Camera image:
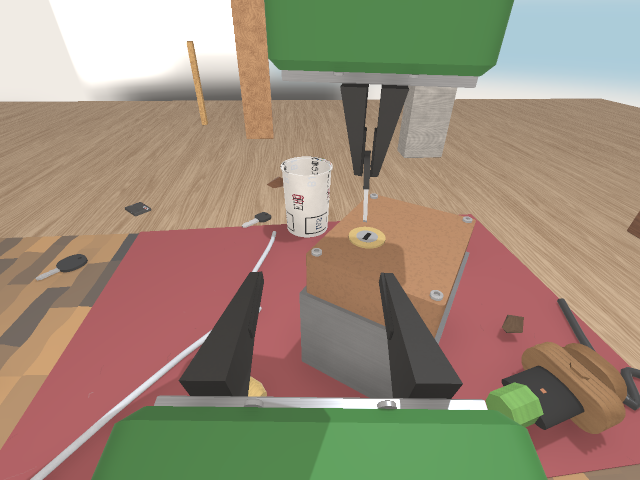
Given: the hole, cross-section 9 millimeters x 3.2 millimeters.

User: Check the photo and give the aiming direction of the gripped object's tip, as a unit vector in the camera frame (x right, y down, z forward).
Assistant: [0.04, 0.84, 0.54]

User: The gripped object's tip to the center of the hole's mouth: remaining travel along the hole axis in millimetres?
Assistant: 12.5 mm

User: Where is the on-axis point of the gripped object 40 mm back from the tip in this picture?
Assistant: (367, 159)

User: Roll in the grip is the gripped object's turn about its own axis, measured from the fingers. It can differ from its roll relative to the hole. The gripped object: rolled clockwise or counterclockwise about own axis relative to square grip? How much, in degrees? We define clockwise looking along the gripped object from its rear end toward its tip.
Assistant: Can't tell exactly from this view: probably between 16° clockwise and 19° counterclockwise. A closer look or another angle would help.

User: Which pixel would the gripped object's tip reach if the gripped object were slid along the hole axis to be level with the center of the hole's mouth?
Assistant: (363, 237)

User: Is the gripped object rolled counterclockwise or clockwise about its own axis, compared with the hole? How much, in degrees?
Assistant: Unclear from this view: probably between 2° clockwise and 33° counterclockwise. I'd look again from closer, or from another side.

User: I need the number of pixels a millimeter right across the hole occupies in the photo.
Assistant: 1.5

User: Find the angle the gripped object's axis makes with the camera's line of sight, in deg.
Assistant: 61°

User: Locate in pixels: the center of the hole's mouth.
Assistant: (367, 236)

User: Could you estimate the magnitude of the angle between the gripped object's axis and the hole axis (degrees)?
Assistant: 3°
